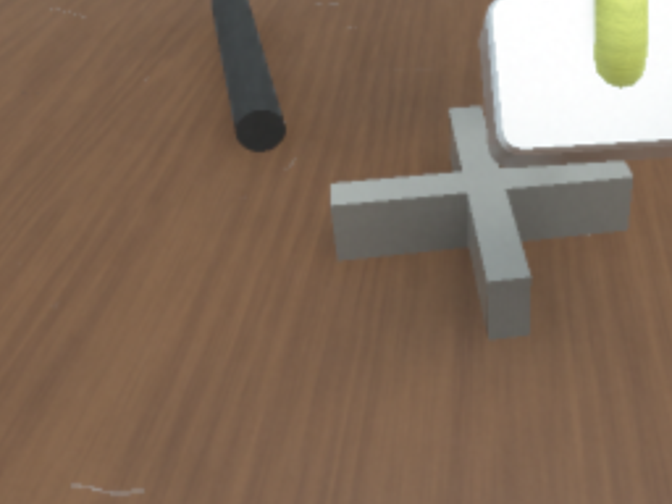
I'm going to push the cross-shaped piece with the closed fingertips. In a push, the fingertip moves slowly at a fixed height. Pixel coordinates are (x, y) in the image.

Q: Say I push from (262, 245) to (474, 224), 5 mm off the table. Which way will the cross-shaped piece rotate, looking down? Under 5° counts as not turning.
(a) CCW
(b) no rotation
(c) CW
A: b
